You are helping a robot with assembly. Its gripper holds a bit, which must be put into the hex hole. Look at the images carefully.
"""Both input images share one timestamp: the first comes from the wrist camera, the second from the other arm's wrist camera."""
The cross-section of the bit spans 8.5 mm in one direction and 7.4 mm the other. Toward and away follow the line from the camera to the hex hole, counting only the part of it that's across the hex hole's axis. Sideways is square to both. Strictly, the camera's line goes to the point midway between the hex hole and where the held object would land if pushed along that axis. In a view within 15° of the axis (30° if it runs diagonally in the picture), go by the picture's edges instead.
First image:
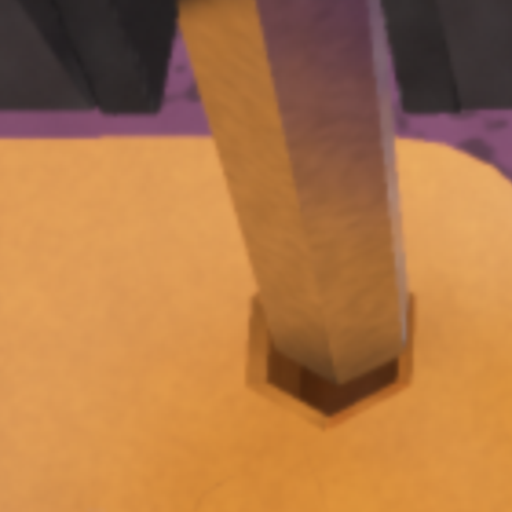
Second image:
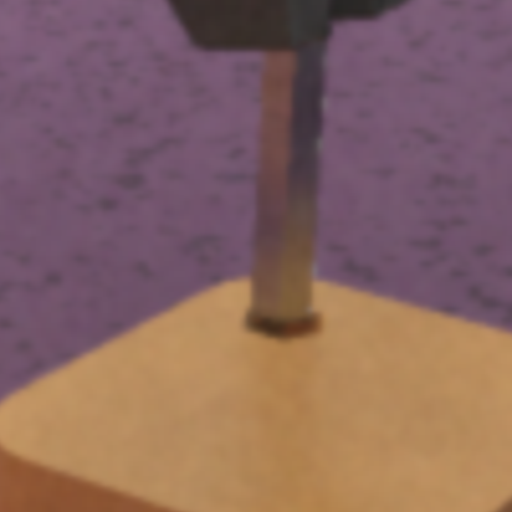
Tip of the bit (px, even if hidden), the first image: (343, 321)
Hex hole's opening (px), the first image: (330, 340)
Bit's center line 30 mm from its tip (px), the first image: (291, 45)
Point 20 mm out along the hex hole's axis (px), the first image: (255, 194)
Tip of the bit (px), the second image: (280, 314)
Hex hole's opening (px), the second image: (284, 322)
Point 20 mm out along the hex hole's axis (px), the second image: (288, 168)
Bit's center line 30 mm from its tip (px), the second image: (294, 75)
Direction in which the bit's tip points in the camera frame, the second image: [-0.08, 0.95, 0.29]
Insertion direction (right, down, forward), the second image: [-0.07, 0.92, 0.39]
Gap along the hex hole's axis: 1 mm
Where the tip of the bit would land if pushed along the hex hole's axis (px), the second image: (280, 318)
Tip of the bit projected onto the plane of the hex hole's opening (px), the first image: (344, 324)
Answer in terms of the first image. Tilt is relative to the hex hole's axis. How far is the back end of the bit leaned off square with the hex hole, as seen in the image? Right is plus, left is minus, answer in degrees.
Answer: 6°
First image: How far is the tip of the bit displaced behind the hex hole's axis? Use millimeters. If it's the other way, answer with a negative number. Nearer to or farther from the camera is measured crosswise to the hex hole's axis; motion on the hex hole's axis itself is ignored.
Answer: 1
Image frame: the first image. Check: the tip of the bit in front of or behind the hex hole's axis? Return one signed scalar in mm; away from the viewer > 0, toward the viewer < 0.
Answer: 1
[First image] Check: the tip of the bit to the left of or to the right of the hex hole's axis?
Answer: Right
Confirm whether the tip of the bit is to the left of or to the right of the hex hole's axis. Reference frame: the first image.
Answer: Right
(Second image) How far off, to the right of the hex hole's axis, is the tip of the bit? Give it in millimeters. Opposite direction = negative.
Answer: 0
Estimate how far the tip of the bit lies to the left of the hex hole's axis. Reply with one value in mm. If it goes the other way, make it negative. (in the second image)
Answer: 0
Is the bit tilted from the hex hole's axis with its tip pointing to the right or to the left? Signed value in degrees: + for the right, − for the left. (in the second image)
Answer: -1
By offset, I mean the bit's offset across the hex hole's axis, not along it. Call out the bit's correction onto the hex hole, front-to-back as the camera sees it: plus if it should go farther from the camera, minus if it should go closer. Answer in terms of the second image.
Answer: -1 mm
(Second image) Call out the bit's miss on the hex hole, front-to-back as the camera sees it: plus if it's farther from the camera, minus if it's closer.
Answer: +1 mm
